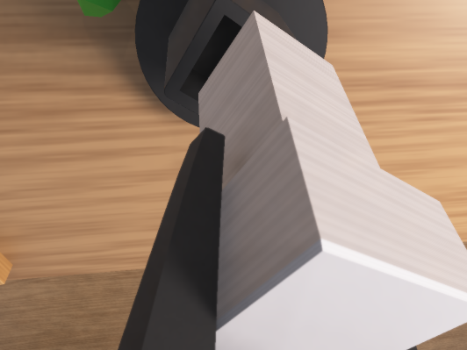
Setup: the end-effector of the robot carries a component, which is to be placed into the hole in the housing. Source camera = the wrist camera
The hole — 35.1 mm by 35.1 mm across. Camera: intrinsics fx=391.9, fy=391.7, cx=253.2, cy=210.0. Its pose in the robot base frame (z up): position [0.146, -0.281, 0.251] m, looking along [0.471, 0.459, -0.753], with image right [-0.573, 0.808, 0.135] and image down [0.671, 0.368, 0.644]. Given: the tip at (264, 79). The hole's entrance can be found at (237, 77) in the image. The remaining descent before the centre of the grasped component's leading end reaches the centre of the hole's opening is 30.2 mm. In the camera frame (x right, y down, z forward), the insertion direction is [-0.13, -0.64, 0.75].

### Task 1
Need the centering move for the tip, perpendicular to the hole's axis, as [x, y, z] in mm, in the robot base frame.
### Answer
[12.8, 1.0, 0.0]
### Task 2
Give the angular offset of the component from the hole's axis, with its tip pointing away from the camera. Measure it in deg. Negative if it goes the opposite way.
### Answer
-8
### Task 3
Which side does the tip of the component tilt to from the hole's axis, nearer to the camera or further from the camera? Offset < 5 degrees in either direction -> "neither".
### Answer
nearer
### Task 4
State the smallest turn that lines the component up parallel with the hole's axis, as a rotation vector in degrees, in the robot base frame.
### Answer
[4, -8, 0]
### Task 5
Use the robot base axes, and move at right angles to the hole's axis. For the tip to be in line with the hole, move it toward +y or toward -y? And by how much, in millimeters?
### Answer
+y, 1 mm
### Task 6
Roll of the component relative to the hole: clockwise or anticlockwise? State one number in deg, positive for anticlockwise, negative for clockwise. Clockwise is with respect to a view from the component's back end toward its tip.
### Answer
1
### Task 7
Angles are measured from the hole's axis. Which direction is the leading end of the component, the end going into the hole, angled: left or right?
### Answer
right
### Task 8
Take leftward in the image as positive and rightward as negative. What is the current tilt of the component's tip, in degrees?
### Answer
-4°
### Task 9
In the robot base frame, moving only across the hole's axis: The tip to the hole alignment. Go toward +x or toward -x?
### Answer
+x
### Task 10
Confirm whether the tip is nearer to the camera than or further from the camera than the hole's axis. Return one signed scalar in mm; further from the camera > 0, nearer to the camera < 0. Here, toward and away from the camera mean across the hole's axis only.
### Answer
-9
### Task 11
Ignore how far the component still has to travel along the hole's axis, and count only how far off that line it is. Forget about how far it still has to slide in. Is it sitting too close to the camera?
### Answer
Yes
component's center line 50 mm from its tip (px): (289, 184)
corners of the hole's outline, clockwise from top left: (224, 14), (295, 64), (247, 129), (179, 90)
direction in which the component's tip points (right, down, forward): [-0.11, -0.76, 0.64]
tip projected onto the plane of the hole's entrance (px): (252, 49)
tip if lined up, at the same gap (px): (246, 110)
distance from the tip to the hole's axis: 13 mm
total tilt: 9 degrees
